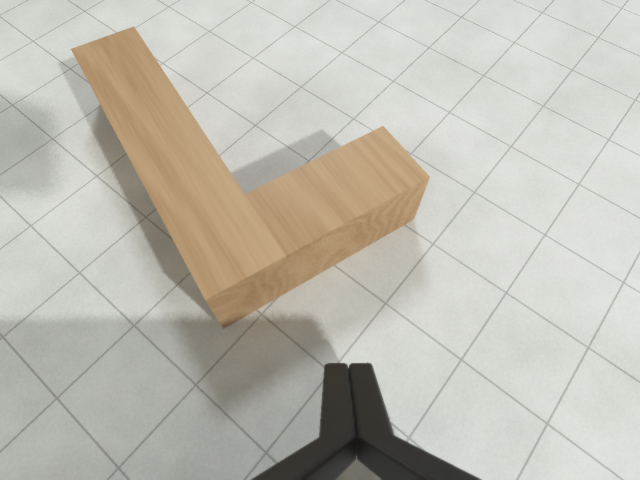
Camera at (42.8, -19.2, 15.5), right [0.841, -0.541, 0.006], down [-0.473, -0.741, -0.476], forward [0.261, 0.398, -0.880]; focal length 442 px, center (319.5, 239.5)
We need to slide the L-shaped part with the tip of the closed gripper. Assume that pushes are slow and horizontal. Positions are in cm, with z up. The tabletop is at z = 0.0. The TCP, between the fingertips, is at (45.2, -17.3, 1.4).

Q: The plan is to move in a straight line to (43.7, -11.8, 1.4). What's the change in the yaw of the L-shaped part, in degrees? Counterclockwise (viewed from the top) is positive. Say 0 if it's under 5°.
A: -10
